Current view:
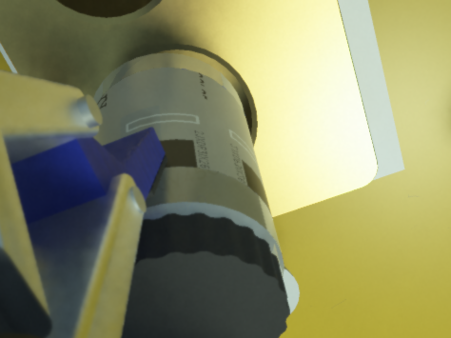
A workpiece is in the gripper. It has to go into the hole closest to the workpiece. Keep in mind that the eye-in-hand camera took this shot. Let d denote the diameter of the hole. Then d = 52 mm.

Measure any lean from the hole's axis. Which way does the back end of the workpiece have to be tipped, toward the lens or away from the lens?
Toward the lens
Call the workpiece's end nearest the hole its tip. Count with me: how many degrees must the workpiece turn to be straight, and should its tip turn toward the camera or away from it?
11 degrees, away from the camera.
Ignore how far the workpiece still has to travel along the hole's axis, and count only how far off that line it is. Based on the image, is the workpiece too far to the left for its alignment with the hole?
Yes
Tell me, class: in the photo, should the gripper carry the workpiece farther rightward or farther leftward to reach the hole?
It should carry it farther rightward.
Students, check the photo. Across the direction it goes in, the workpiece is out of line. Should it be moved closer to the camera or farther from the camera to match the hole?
Farther
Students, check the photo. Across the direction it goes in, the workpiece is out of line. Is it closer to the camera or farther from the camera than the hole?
Closer
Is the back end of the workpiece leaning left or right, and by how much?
Right, 10°
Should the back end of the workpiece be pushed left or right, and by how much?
Left, 10°
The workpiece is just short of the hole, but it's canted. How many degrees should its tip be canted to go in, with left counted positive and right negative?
-10°
